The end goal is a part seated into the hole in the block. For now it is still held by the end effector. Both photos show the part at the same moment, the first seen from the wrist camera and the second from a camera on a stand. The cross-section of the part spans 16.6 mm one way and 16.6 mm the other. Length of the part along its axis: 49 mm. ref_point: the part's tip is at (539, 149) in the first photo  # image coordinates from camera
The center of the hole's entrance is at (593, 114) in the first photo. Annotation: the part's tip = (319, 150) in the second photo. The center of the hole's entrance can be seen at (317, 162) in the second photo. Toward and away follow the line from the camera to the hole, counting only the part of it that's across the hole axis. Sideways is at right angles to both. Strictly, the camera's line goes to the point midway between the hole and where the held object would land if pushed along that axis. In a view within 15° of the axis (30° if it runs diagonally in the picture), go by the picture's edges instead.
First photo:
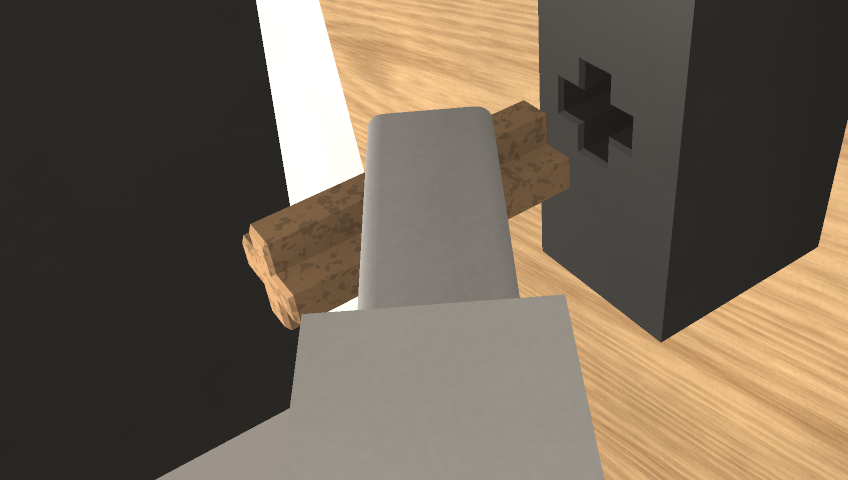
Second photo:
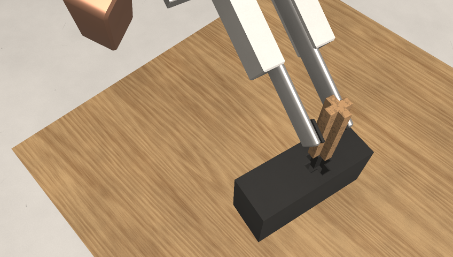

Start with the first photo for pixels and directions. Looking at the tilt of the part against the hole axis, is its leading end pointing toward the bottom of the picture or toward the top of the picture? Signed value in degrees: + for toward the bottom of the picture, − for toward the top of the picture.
-1
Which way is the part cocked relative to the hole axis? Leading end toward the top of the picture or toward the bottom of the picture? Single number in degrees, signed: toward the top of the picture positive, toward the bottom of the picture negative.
1
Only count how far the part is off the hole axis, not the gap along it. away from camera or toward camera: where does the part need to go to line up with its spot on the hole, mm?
away from camera, 1.7 mm
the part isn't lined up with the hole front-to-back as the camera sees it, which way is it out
forward, toward the camera
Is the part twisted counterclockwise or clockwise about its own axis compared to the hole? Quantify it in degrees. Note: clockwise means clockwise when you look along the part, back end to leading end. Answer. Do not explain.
clockwise, 1°
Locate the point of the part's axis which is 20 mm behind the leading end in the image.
(438, 198)
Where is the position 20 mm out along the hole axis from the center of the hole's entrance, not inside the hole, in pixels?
(499, 157)
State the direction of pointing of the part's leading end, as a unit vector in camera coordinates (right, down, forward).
[0.83, -0.42, 0.37]
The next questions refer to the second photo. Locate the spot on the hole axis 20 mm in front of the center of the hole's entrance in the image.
(324, 147)
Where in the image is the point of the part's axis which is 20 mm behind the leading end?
(326, 134)
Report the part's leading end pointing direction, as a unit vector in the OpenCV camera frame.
[-0.03, 0.56, 0.83]
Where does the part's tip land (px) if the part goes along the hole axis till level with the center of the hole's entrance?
(315, 160)
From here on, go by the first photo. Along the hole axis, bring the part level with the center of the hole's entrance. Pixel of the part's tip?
(602, 119)
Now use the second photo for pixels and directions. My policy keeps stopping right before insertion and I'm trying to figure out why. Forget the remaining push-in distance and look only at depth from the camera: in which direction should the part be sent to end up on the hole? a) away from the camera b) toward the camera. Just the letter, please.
b
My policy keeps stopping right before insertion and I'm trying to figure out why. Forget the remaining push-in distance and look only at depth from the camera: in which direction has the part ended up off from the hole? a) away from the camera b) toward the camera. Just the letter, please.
a
